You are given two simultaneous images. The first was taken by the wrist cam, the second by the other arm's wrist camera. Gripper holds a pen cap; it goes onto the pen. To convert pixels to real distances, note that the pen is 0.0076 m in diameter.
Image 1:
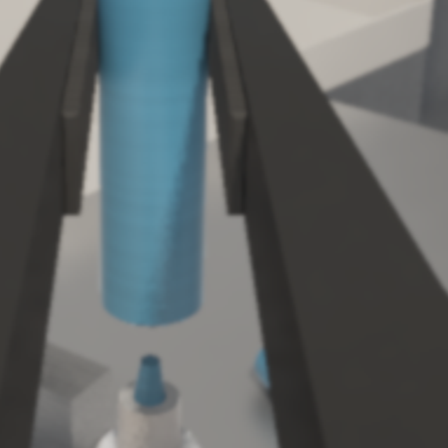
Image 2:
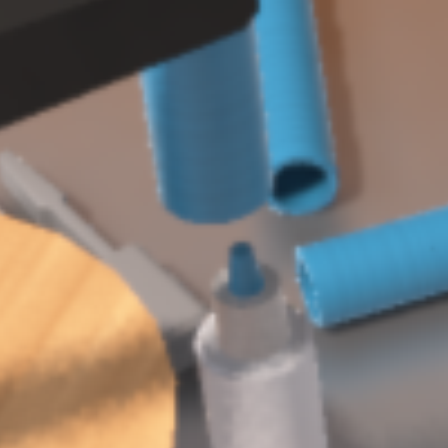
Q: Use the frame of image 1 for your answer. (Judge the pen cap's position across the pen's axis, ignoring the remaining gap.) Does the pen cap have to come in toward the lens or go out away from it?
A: out

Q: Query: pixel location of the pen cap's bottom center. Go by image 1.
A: (152,300)

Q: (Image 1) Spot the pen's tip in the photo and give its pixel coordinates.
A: (150,360)

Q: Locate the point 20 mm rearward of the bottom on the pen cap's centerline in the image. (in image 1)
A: (153,129)

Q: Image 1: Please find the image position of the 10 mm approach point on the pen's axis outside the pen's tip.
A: (151,283)

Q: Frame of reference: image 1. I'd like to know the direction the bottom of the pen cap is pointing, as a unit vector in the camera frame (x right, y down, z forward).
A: [-0.01, 0.94, 0.33]

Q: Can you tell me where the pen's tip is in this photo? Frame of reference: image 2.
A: (240,249)

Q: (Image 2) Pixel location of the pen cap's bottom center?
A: (215,188)

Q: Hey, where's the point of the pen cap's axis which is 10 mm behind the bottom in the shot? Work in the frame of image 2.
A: (205,108)

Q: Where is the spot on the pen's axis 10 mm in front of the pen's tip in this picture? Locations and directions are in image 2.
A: (229,174)

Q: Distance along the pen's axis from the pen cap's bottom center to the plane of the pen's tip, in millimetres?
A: 8.8 mm

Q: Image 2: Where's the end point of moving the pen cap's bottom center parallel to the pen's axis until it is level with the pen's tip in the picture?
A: (226,255)

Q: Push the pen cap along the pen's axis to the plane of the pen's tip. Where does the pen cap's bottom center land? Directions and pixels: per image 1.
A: (150,369)
